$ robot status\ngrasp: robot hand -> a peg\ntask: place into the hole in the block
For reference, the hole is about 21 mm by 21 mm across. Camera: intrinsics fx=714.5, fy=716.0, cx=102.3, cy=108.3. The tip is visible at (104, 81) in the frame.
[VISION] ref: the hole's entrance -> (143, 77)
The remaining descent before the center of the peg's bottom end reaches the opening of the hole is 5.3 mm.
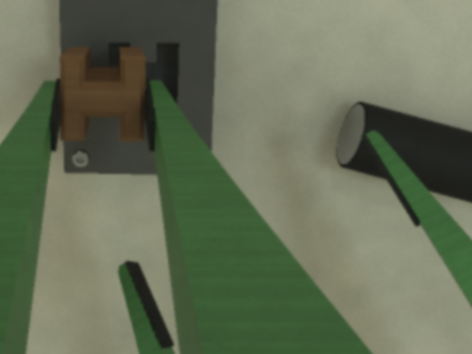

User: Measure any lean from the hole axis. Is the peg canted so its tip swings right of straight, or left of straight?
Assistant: Left

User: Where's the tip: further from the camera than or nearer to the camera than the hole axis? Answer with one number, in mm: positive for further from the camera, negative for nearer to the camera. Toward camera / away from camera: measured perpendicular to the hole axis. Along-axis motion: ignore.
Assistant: 1.9

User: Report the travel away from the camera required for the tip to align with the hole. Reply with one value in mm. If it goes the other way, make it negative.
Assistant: -1.9

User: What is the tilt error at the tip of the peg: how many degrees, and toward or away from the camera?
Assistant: 10° away from the camera

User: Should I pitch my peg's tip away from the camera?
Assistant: No.

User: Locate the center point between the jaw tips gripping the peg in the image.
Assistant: (102, 93)

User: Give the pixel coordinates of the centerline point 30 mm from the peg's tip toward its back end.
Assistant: (103, 94)

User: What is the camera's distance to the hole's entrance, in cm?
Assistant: 21.3 cm

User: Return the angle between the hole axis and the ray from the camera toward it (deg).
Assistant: 16 degrees

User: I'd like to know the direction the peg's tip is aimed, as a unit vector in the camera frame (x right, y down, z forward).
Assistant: [0.02, -0.15, 0.99]

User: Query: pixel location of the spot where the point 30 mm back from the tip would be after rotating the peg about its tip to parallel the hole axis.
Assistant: (95, 114)

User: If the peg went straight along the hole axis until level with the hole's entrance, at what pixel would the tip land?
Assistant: (106, 76)
